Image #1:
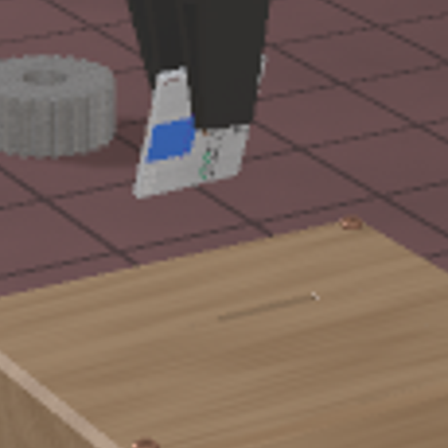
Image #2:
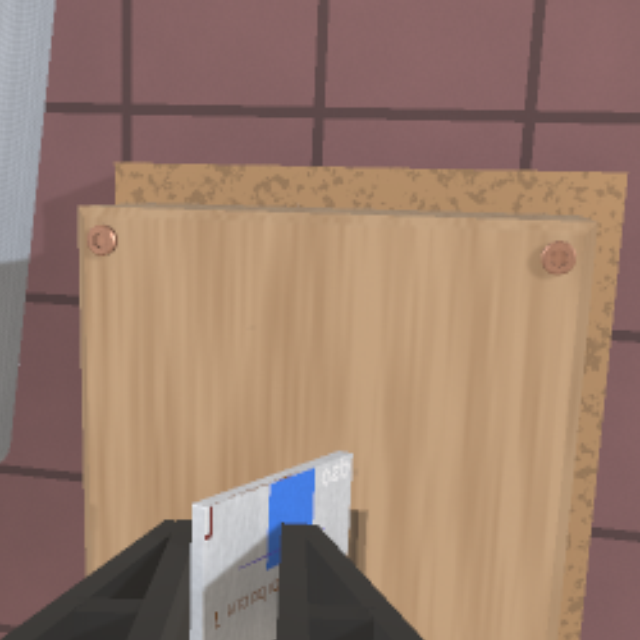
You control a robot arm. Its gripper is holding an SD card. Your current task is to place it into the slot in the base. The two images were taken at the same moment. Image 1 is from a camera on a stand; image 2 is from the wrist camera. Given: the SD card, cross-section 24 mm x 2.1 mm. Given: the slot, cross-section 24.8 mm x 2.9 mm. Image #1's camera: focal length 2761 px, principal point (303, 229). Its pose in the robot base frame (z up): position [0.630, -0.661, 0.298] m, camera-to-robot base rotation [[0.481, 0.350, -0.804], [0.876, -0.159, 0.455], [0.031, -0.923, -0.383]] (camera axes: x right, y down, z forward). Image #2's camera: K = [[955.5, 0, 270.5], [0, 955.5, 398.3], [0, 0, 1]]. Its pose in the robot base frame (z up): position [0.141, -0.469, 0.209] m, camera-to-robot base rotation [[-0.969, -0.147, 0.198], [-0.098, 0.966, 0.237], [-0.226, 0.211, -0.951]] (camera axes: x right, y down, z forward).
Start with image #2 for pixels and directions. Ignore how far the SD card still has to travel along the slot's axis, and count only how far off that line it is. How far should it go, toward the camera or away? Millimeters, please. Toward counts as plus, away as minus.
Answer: -19 mm
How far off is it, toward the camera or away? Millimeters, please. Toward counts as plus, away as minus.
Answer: +19 mm
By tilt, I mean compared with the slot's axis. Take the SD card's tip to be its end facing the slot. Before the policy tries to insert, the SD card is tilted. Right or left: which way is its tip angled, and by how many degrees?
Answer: Right, 21 degrees
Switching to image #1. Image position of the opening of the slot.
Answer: (266, 307)
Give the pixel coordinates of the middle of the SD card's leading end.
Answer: (185, 184)
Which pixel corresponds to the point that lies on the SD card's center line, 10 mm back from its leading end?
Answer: (194, 147)
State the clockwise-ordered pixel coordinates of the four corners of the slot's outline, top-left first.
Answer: (214, 316), (311, 293), (318, 298), (221, 321)
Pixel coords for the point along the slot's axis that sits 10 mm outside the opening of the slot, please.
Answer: (268, 264)
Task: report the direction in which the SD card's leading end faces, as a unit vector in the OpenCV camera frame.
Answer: [-0.20, 0.73, 0.65]
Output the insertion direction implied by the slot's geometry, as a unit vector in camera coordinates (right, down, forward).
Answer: [-0.03, 0.92, 0.38]
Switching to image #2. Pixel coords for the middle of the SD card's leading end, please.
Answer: (342, 536)
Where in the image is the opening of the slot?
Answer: (355, 579)
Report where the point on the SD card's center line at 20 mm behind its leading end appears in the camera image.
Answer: (258, 579)
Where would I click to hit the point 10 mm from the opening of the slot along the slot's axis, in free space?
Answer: (346, 603)
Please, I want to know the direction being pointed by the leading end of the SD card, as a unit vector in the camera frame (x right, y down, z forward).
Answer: [0.56, -0.14, 0.82]
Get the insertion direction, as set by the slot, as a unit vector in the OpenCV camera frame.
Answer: [0.23, -0.21, 0.95]
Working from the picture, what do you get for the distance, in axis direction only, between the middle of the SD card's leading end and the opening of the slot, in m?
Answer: 0.032
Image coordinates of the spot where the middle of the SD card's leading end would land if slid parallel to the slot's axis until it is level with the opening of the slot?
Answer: (371, 471)
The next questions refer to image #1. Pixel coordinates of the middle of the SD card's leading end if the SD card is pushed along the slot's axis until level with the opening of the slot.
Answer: (183, 322)
